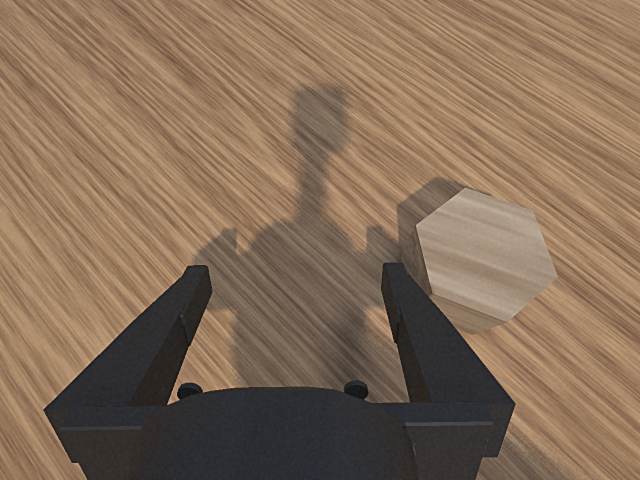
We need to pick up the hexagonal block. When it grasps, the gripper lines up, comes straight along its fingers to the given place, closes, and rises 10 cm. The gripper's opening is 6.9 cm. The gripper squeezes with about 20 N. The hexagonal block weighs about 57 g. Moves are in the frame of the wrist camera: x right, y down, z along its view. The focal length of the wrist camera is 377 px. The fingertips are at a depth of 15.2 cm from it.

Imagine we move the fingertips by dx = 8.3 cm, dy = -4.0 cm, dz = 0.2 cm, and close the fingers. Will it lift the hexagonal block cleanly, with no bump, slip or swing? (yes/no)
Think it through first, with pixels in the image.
Open fingertips: (415, 181) and (584, 179)
Their height above the table: 5.6 cm
Way in: clear.
Between the pads: nothing. They close 1.8 cm to the side of it.
Answer: no

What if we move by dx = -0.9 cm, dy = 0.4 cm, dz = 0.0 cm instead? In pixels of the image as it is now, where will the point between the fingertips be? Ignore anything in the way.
(273, 288)

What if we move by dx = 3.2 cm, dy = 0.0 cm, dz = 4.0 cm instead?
(363, 270)

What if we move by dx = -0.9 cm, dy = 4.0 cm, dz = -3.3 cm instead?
(259, 416)

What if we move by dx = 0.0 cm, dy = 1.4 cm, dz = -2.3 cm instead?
(291, 324)

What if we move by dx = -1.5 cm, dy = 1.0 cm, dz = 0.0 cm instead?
(260, 302)

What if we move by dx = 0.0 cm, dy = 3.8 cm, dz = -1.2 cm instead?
(294, 382)

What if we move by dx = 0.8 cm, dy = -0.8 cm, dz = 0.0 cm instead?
(315, 257)
